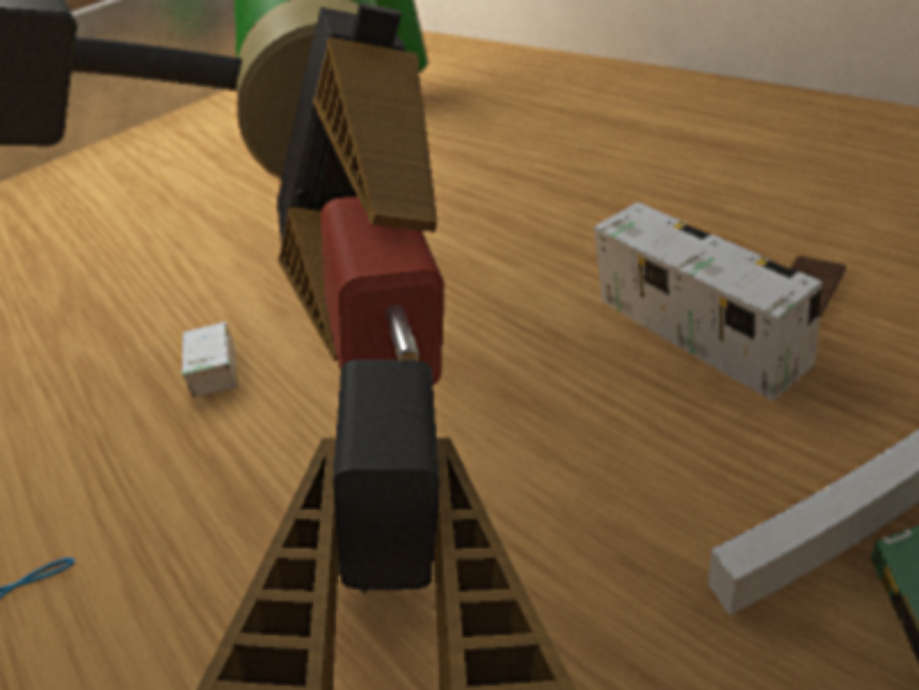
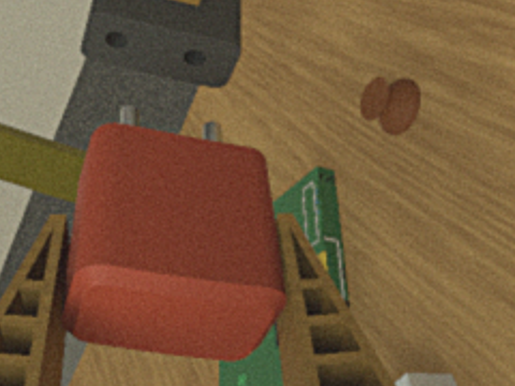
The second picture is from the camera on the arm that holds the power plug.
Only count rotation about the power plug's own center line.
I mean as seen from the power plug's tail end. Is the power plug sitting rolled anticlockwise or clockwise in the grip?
clockwise
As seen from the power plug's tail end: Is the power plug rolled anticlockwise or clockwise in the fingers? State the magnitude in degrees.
clockwise, 15°
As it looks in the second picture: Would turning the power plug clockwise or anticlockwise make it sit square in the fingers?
anticlockwise
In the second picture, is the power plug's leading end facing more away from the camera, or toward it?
away
